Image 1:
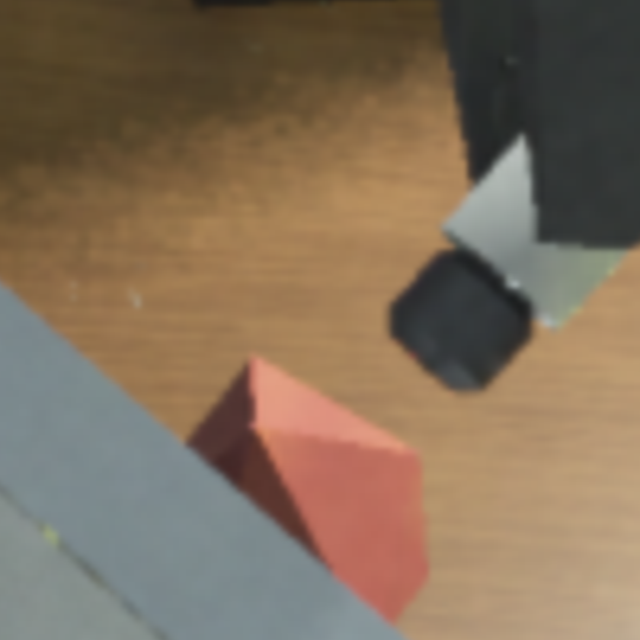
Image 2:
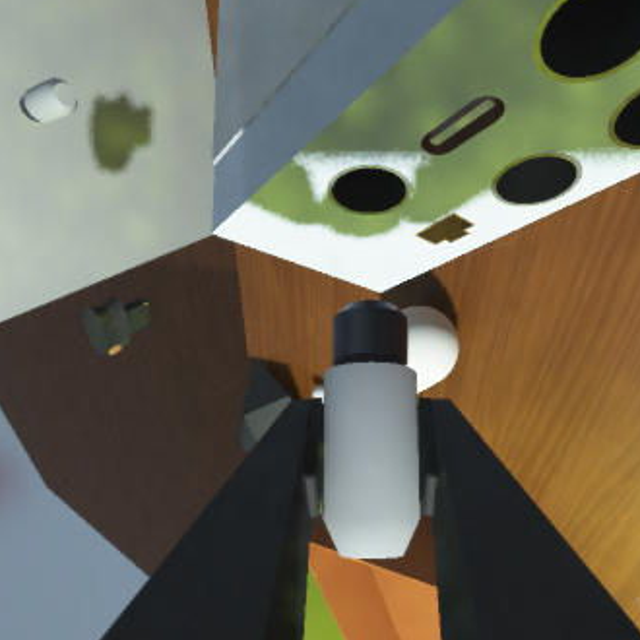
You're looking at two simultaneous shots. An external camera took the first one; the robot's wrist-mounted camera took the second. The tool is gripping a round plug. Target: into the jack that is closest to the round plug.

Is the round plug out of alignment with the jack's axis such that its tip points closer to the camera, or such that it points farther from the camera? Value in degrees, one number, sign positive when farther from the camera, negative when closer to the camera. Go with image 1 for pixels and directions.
0.0
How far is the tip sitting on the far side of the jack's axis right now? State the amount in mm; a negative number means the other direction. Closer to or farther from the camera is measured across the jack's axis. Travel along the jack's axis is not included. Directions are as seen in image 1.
0.1
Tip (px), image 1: (422, 364)
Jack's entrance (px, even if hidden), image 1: (273, 526)
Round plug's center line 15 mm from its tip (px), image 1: (504, 273)
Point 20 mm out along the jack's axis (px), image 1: (382, 405)
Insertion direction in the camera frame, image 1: [-0.67, 0.74, 0.03]
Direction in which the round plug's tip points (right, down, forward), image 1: [-0.67, 0.74, 0.03]
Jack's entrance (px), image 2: (369, 191)
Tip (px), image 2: (370, 310)
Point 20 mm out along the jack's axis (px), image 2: (369, 278)
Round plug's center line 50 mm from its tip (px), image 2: (371, 552)
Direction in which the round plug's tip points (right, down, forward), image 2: [-0.01, -0.99, 0.15]
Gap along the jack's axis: 27.0 mm
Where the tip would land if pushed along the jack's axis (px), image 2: (369, 192)
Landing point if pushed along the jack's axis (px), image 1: (275, 527)
